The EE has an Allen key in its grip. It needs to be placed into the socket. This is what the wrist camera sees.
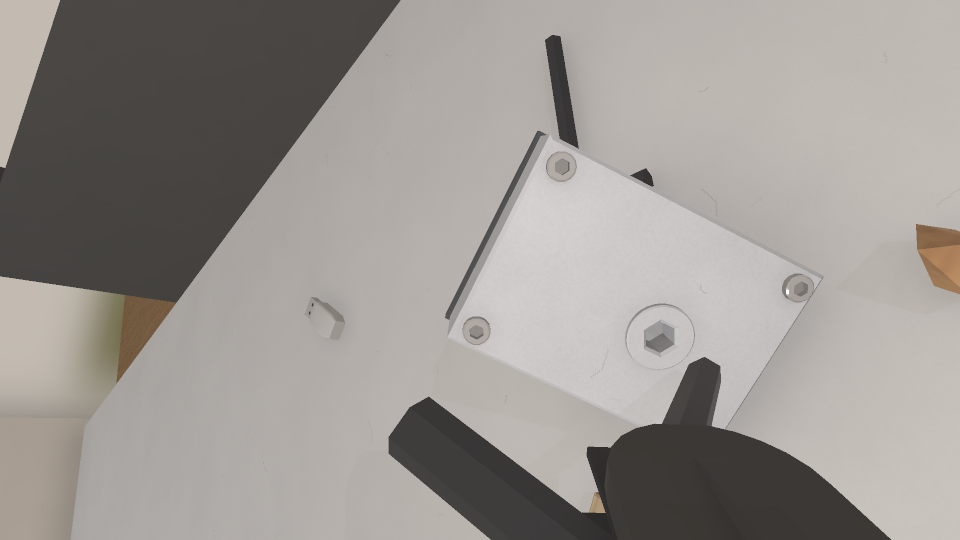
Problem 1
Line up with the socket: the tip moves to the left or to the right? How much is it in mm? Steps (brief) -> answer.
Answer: Tip at (704, 372), socket at (661, 338)
Gap along the axis ≈ 10.8 mm
Pushed straight in, it lands at (686, 355)
Its miss has a component of 26.5 px to the right
Scale that way ≈ 4.02 px/mm
Offset = 26.5 / 4.02 = 6.6 mm
Answer: 6.6 mm left

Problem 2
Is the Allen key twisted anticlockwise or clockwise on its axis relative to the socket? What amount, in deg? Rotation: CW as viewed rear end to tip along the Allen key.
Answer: 1 degree anticlockwise

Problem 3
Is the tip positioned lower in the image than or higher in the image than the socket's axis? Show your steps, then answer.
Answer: Tip at (704, 372), socket at (661, 338)
Gap along the axis ≈ 10.8 mm
Pushed straight in, it lands at (686, 355)
Its miss has a component of 16.8 px toward the bottom of the picture
Scale that way ≈ 3.83 px/mm
Offset = 16.8 / 3.83 = 4.4 mm
Answer: lower

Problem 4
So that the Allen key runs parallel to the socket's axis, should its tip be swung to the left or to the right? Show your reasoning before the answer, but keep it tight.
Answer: Tip at (704, 372)
30 mm back along its center line: (690, 417)
If it were straight, that would be at (778, 443)
The difference has a component of 80.0 px to the left
At about 5.63 px/mm, that's 80.0 / 5.63 = 14.2 mm
Its rear end leans asin(14.2 / 30) = 28° that way, so its tip points to the right
Answer: left

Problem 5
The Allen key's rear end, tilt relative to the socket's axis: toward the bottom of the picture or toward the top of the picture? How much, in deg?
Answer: 5 degrees up

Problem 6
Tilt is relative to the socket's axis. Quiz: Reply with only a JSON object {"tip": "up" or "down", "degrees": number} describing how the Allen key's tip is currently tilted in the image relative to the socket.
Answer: {"tip": "down", "degrees": 5}
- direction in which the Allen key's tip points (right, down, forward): [0.46, -0.09, 0.88]
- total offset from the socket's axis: 7.9 mm
